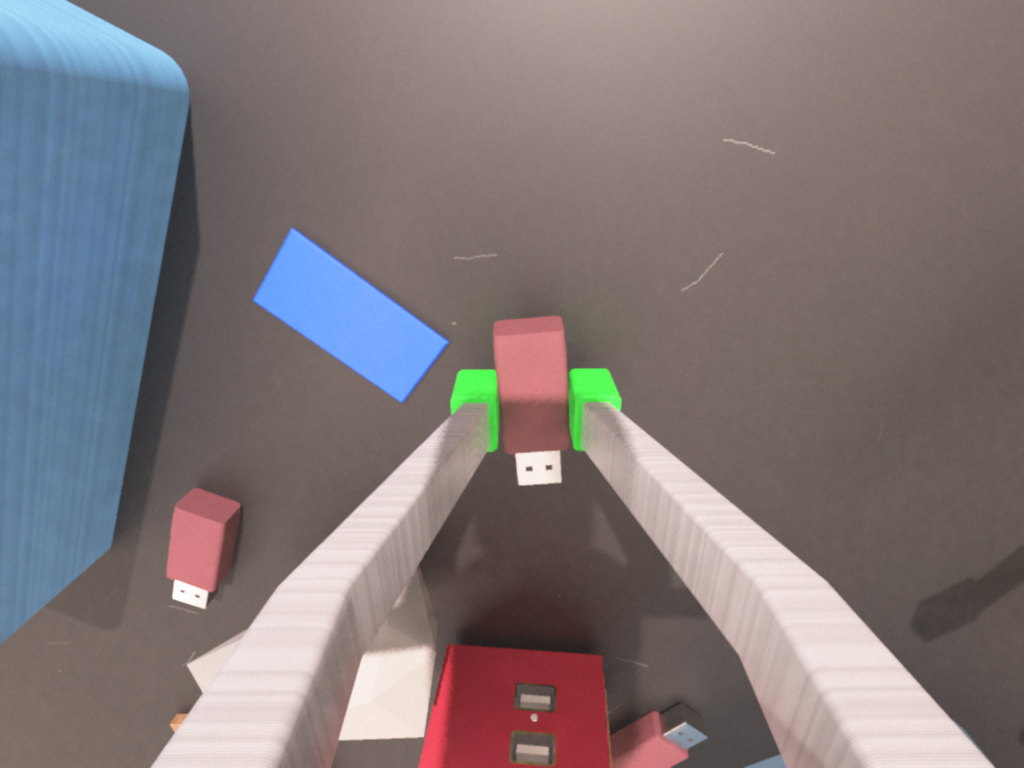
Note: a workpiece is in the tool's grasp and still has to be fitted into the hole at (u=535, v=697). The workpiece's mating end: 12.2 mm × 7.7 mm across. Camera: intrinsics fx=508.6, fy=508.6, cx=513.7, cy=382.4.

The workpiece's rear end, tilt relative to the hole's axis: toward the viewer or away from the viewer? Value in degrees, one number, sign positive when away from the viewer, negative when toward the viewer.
-3
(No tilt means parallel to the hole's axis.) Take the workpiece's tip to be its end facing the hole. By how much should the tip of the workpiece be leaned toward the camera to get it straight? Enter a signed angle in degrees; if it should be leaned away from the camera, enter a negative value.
3°
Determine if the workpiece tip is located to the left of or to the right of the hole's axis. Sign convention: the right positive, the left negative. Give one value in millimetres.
0.5
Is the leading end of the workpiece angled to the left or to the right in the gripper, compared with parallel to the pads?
Right
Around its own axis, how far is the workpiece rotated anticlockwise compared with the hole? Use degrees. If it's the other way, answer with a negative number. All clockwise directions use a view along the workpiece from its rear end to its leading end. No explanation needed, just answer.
5
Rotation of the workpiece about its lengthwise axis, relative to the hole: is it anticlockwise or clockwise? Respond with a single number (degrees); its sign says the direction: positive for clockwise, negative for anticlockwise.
-5
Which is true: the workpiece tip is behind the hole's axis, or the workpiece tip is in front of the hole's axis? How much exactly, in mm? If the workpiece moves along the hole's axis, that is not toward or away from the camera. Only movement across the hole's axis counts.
8.7 mm behind
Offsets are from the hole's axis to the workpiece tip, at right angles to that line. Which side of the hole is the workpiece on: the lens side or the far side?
the far side
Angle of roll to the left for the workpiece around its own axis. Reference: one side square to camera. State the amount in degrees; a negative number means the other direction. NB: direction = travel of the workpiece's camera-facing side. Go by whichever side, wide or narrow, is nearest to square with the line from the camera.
0
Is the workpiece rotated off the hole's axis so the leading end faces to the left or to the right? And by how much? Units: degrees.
4° right
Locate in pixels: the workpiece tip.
(539, 475)
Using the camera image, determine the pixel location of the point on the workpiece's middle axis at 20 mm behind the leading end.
(534, 415)
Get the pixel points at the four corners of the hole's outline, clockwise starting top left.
(517, 684), (554, 687), (553, 710), (515, 707)
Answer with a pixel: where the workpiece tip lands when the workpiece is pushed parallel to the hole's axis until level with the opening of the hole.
(536, 673)
